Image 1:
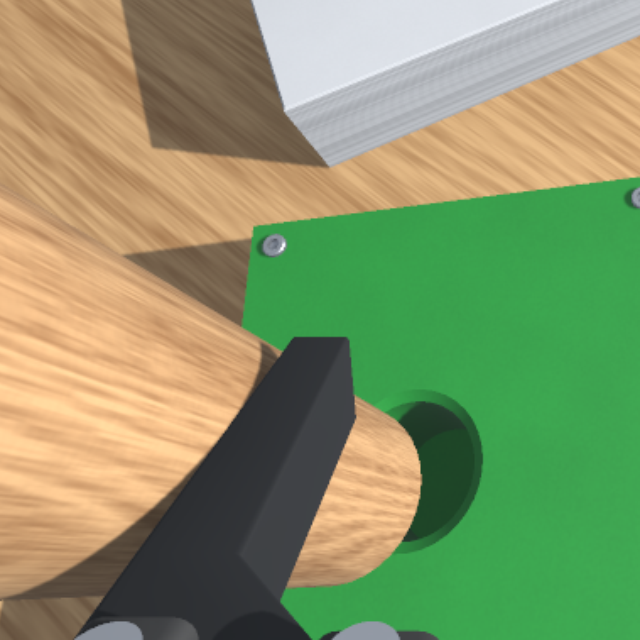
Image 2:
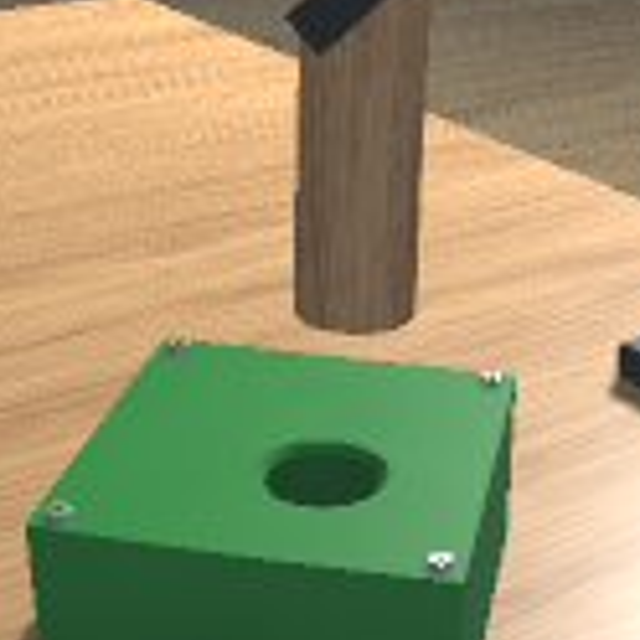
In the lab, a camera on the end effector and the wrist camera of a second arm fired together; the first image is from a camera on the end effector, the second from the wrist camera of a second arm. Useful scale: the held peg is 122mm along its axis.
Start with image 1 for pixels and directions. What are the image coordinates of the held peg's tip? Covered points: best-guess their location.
[340, 492]
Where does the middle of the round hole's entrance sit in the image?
[408, 468]
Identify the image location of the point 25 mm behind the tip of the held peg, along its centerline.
[282, 477]
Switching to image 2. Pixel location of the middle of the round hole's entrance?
[322, 472]
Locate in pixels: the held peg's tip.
[354, 310]
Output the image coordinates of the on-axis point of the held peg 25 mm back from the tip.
[358, 193]
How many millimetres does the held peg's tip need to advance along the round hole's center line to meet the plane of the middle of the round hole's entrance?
39 mm
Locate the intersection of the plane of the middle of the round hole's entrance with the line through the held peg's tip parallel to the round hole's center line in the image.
[352, 478]
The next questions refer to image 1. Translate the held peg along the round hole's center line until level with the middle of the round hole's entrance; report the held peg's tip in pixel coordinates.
[404, 508]
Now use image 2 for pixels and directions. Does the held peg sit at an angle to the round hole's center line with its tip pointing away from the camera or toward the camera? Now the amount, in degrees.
Toward, 0.7°
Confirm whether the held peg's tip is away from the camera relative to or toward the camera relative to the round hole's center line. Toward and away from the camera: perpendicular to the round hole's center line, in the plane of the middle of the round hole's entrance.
Toward
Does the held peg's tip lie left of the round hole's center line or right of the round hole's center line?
Right
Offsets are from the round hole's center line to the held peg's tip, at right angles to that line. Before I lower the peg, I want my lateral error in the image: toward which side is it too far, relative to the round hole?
The right.
